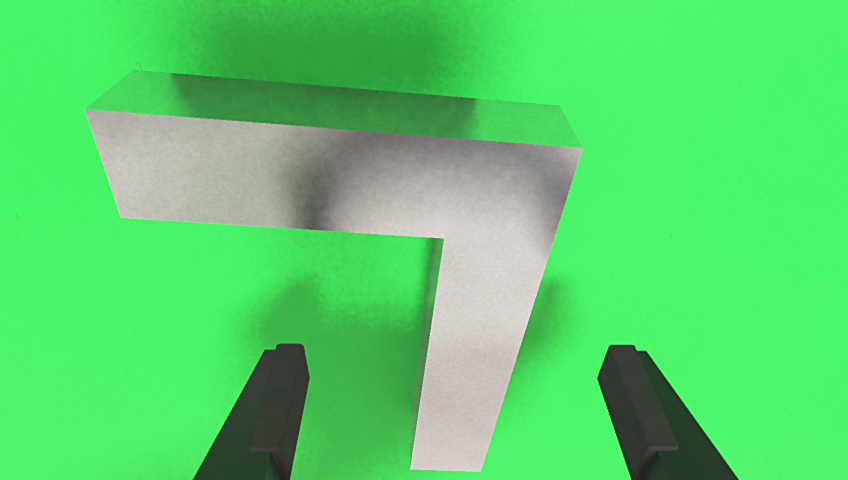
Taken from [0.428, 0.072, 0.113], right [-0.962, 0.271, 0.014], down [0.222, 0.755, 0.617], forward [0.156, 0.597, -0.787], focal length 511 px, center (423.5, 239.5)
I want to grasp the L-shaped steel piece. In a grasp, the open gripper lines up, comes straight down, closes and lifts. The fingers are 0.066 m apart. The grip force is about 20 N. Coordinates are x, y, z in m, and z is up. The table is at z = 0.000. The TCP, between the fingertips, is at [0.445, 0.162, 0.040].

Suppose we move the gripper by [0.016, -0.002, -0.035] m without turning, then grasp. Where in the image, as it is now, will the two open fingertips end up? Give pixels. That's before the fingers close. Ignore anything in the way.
[270, 265] and [506, 267]

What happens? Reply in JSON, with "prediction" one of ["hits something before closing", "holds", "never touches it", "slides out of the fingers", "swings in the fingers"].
{"prediction": "hits something before closing"}

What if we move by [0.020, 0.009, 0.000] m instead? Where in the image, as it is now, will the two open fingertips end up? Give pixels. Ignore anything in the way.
[245, 398] and [521, 398]

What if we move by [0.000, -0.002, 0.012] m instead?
[293, 400] and [617, 400]

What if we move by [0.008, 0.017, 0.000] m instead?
[305, 409] and [573, 408]
